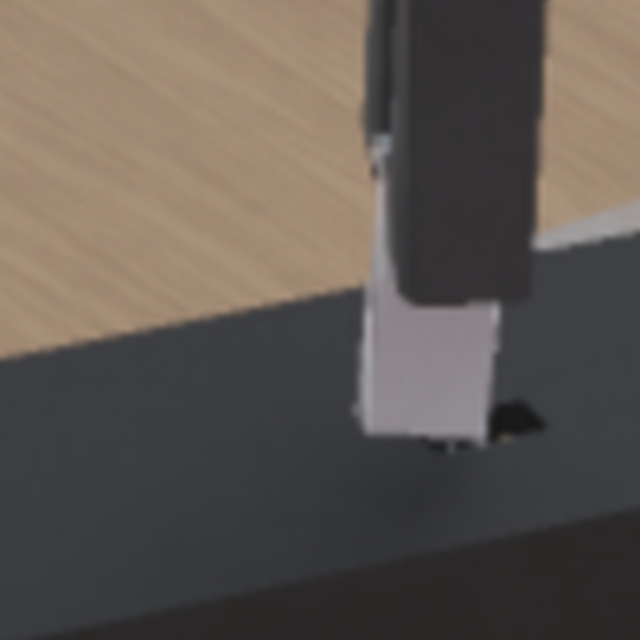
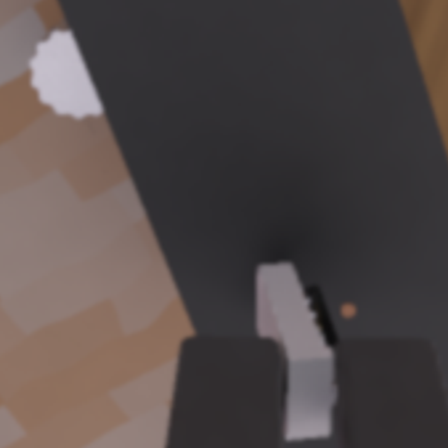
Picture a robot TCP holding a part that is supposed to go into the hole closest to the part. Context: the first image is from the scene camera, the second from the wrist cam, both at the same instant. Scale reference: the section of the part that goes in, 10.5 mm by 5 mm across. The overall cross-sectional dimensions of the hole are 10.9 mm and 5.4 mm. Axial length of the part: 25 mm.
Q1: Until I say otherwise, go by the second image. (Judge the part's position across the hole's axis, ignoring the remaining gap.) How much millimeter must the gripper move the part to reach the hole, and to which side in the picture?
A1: 5.5 mm to the right
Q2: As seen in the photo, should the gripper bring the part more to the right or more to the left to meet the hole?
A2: It should bring it more to the right.
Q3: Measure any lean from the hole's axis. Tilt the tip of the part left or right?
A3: Right
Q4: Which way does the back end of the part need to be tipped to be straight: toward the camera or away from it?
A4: The back end needs to be tipped toward the camera.
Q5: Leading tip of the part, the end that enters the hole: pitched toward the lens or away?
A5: Toward the lens
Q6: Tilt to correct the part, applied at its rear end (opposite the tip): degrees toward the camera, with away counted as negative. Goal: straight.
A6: 5°
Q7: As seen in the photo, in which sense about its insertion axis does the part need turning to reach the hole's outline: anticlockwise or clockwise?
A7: anticlockwise
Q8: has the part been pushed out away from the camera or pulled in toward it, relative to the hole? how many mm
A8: pulled in toward the camera, 6.0 mm
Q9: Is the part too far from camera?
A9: No
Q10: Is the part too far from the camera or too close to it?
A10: Too close to the camera, by 6.0 mm.
